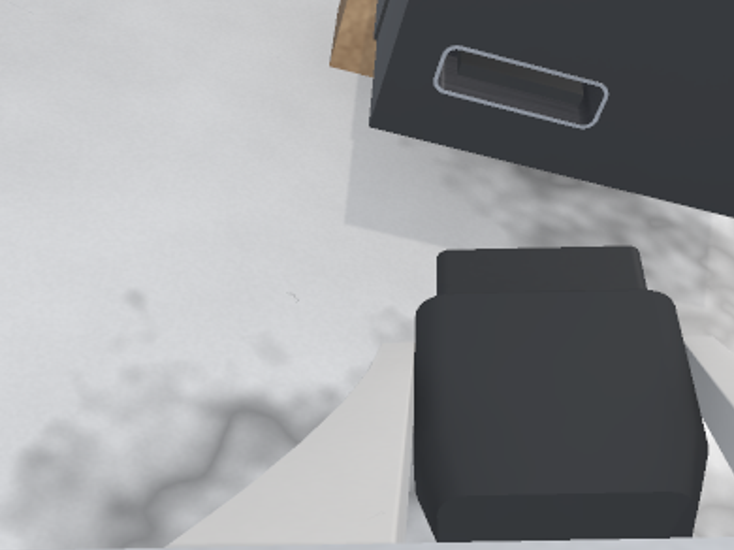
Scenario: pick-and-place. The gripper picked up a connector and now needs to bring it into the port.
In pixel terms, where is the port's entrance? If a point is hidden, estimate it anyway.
(521, 88)

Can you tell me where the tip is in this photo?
(537, 267)

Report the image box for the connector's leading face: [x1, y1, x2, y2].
[436, 243, 640, 290]

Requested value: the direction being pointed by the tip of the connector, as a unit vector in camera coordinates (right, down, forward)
[0.00, -0.62, 0.78]

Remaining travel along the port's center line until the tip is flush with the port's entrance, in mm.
37.9 mm

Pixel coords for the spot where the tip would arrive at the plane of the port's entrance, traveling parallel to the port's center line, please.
(521, 80)

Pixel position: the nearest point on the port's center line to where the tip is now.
(537, 276)

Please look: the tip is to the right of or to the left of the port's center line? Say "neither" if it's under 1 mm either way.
neither

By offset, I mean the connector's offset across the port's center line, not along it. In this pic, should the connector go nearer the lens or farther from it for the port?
Farther

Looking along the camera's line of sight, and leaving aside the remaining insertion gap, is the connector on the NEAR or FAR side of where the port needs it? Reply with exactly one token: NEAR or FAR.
NEAR

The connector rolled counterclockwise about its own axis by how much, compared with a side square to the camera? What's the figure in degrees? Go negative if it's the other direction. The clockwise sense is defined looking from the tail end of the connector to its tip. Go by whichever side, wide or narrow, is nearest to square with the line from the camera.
-6

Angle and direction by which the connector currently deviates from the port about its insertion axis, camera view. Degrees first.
18° counterclockwise

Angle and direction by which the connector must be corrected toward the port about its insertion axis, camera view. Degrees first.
18° clockwise
